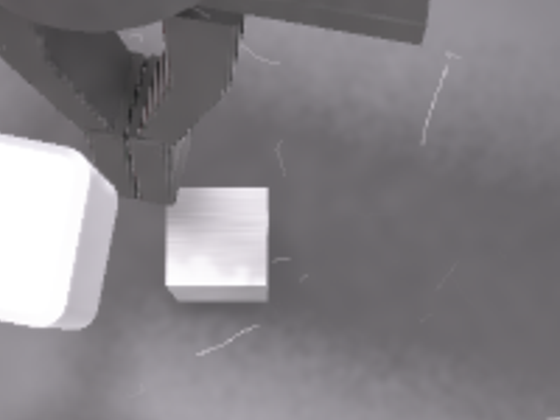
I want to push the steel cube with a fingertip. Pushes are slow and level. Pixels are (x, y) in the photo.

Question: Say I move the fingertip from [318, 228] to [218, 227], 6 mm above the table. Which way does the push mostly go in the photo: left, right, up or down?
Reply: left

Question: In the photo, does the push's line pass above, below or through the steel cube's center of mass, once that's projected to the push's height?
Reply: Above it

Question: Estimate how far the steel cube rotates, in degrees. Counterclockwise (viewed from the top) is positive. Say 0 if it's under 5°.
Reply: 23
